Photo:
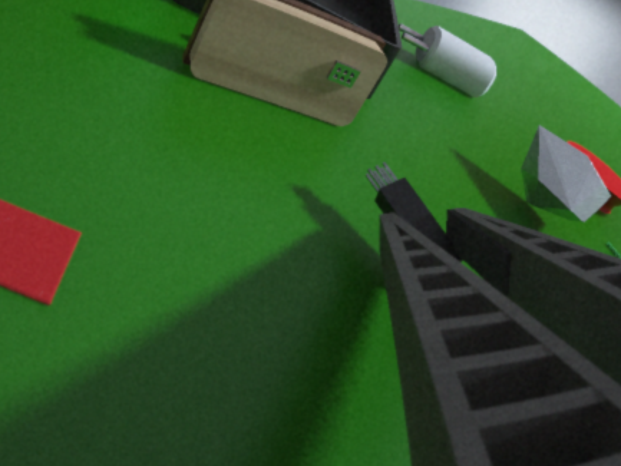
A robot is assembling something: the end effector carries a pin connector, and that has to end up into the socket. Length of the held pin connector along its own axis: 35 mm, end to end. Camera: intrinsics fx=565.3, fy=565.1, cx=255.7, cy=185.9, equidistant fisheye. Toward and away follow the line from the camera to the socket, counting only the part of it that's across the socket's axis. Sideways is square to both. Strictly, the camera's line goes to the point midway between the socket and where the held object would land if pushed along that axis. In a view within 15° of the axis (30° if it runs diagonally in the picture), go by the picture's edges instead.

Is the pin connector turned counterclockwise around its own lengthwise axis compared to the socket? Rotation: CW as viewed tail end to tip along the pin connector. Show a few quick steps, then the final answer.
Across its tip, its midline runs from (366, 172) to (383, 165)
Matched to the socket, that would run from (368, 169) to (381, 168)
So it's rolled about 27° counterclockwise
So: Yes
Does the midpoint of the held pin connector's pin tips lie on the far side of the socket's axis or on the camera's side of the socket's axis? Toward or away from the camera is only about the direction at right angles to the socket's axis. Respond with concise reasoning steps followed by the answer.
Tip at (375, 168), socket at (344, 75)
Gap along the axis ≈ 44.8 mm
Pushed straight in, it lands at (336, 89)
Its miss has a component of 8.8 px away from the camera
Scale that way ≈ 2.52 px/mm
Offset = 8.8 / 2.52 = 3.5 mm
So: Far side
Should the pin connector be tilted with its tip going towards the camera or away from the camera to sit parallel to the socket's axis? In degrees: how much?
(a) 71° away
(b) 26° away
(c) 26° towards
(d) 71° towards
b
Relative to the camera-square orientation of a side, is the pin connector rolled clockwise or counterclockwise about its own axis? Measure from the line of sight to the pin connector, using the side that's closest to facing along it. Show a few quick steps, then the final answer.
Across its tip, its midline runs from (366, 172) to (383, 165)
Square to the camera, that would run from (366, 175) to (383, 162)
So it's rolled about 31° clockwise
So: Clockwise
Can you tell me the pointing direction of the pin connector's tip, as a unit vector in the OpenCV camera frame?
[-0.46, -0.76, 0.46]
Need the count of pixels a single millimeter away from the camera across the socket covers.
2.5
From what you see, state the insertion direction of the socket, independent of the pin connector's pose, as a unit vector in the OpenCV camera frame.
[-0.13, -0.62, 0.77]
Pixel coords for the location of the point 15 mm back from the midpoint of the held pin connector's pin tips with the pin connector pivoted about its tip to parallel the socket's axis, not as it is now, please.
(391, 204)
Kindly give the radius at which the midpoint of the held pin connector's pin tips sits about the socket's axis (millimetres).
5.8
